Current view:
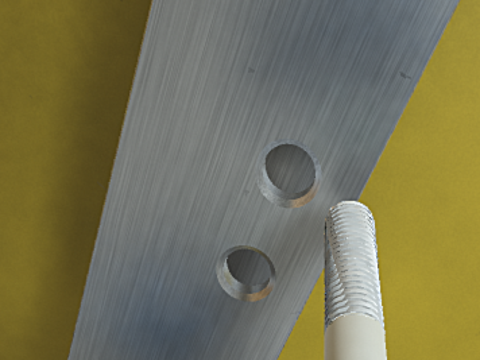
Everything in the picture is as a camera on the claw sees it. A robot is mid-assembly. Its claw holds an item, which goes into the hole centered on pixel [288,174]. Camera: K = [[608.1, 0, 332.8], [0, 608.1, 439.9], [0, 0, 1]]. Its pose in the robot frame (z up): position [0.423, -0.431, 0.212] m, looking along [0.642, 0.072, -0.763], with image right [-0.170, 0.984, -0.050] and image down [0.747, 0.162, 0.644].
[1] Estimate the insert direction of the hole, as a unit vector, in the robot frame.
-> [0.00, 0.00, -1.00]
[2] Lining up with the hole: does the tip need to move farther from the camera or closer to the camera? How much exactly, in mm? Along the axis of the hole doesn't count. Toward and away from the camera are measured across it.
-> 2.9 mm closer
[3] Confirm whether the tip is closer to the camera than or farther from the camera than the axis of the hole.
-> farther
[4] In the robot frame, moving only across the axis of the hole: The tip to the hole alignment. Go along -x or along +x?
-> -x
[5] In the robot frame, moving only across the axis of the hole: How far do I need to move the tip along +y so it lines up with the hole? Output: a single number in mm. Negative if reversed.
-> -16.6
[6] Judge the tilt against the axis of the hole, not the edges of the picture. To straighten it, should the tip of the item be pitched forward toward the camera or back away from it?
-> The tip should be pitched back away from the camera.
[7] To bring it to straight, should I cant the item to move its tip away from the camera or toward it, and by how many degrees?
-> Tip away from the camera, 9°
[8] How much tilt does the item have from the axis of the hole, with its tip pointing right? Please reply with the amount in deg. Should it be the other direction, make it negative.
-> -5
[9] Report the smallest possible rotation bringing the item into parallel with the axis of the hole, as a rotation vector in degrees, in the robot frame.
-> [5, -10, 0]
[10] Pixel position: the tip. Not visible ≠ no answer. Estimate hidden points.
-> (349, 222)
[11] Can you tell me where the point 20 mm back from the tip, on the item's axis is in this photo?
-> (351, 273)
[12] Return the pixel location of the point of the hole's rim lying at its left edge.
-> (261, 168)
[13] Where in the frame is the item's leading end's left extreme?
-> (325, 218)
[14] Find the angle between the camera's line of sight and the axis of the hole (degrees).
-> 18
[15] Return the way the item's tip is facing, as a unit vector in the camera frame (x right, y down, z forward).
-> [-0.01, -0.77, 0.64]
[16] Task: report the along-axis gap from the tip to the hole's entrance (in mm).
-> 14.2
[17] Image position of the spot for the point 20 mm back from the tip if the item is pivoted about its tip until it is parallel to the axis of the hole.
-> (346, 258)
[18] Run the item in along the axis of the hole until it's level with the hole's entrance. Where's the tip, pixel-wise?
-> (351, 202)
